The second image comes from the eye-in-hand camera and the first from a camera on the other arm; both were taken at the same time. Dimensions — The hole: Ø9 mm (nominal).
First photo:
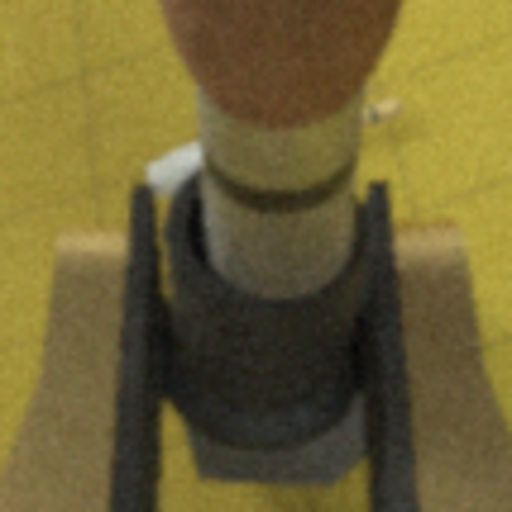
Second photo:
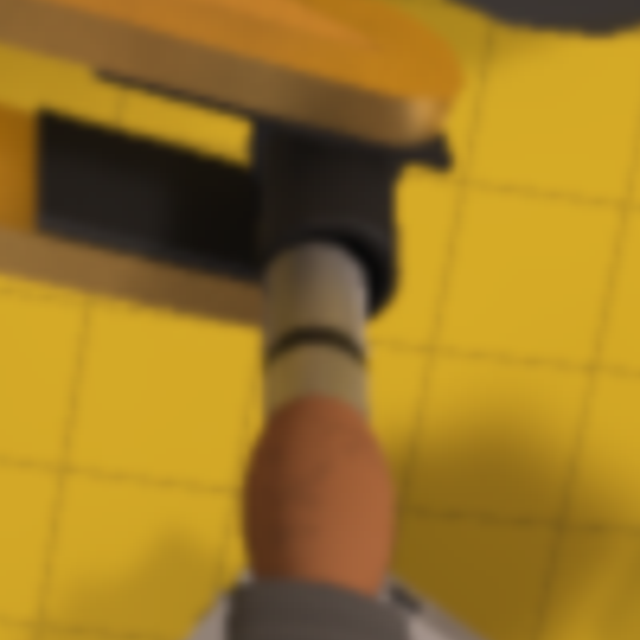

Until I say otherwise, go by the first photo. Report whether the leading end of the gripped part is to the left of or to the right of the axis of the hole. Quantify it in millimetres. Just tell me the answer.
right, 1 mm
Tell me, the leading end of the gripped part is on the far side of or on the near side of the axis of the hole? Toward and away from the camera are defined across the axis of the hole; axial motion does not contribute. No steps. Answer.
near side
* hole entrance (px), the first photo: (265, 225)
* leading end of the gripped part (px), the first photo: (279, 240)
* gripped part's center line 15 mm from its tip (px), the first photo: (280, 109)
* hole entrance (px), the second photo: (330, 278)
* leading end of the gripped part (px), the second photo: (313, 282)
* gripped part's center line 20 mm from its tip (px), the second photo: (316, 439)
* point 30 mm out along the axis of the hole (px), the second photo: (333, 530)
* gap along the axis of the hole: 0 mm
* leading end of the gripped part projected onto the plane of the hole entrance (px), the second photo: (313, 281)
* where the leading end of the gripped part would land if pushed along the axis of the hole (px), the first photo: (279, 242)
